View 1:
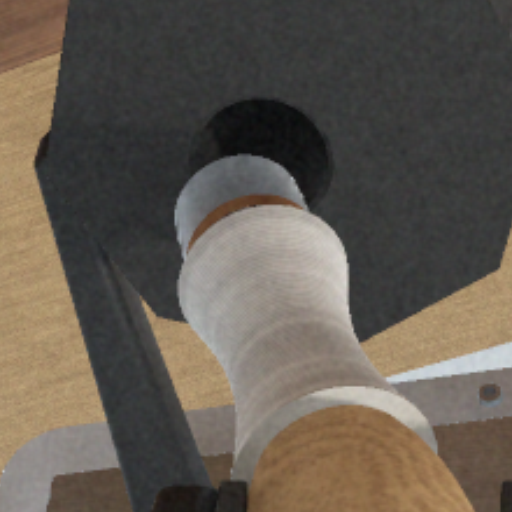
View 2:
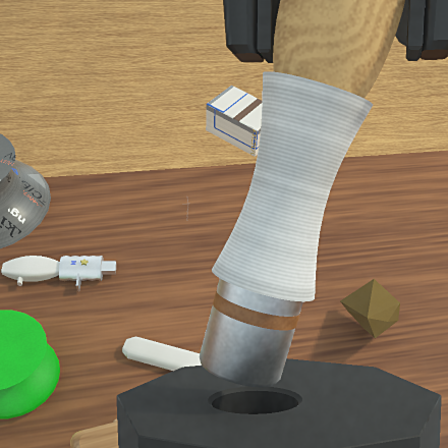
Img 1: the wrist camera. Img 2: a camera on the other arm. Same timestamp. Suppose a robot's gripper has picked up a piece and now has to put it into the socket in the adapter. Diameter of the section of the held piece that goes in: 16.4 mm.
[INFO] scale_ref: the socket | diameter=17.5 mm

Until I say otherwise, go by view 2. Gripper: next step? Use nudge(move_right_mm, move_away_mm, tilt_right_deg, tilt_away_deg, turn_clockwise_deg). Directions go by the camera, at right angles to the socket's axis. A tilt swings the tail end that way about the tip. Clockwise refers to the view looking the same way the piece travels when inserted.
nudge(3.1, 2.9, -15, 6, 0)
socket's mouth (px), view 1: (261, 163)
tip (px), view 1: (238, 210)
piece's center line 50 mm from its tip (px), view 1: (327, 451)
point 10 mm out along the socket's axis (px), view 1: (253, 196)
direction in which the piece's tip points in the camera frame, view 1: [-0.25, -0.40, 0.88]
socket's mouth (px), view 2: (255, 399)
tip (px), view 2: (239, 369)
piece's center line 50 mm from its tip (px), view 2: (311, 110)
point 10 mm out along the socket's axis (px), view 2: (254, 350)
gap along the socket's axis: 6.9 mm
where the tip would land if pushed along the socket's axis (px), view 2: (239, 403)
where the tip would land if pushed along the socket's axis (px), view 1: (244, 187)
